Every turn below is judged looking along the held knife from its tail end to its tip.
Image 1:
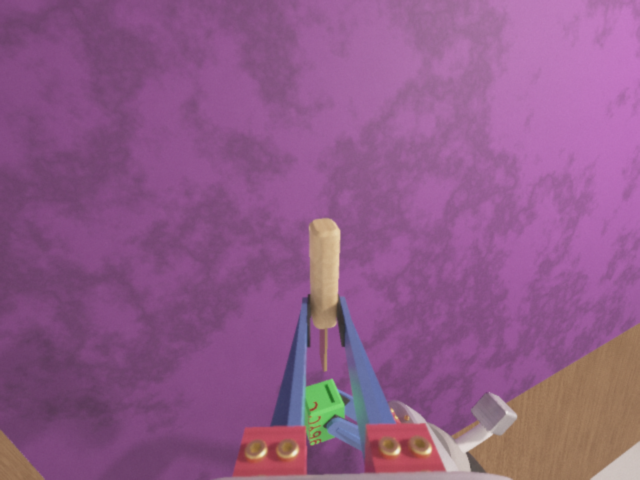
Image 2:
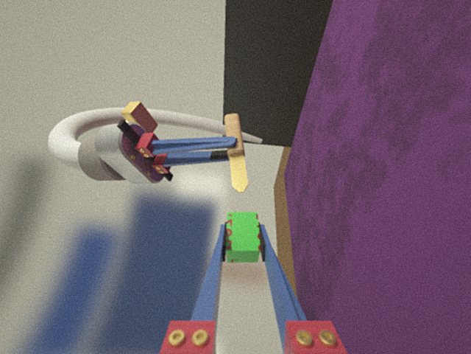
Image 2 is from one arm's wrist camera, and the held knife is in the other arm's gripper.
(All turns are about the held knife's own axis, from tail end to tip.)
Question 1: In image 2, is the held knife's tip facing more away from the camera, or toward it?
Toward

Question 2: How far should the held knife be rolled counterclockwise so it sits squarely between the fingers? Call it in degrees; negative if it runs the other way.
-11.5
